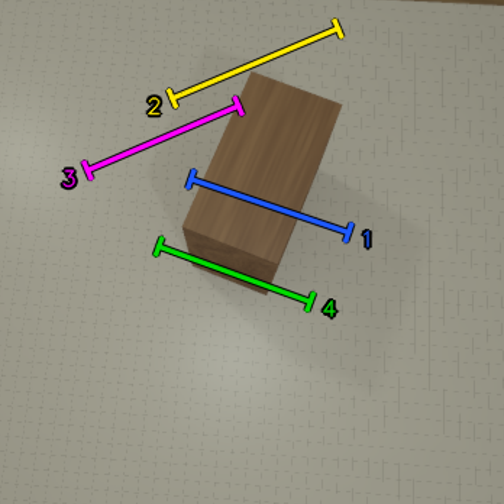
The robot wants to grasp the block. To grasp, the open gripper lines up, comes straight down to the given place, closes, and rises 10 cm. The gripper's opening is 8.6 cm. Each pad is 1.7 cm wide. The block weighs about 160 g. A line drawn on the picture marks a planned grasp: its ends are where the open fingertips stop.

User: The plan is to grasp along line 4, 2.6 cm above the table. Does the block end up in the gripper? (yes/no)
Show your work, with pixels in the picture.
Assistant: Open fingertips: (158, 246) and (310, 301)
Way in: clear.
The fingers overlap it by 4.0 cm from their tips.
Width at the pads: 4.6 cm
Once gripped, the pads press on it head-on.
Weight: about 160 g
Center of mass: (259, 193), 4.2 cm horizontally from the middle of where it's gripped
The pads can hold that.
Answer: yes
